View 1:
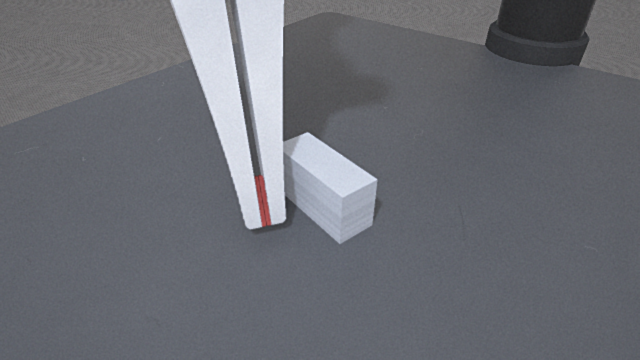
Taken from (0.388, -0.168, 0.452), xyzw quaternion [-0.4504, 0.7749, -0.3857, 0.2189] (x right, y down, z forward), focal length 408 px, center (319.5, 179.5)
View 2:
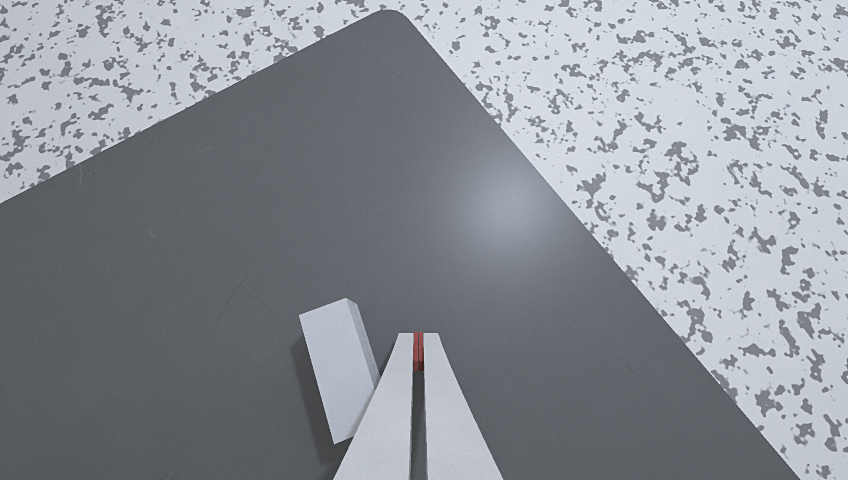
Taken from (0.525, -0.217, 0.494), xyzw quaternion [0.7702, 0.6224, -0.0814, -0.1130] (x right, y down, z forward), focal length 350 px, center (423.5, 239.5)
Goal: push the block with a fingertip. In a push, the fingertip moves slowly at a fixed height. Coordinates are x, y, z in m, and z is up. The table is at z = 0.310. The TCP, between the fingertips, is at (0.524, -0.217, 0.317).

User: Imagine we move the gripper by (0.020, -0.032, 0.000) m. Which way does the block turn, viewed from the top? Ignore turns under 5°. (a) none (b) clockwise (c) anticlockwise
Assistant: b

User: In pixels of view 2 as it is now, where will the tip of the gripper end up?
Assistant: (360, 396)

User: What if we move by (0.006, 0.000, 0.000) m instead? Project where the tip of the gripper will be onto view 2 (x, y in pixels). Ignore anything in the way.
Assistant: (421, 350)
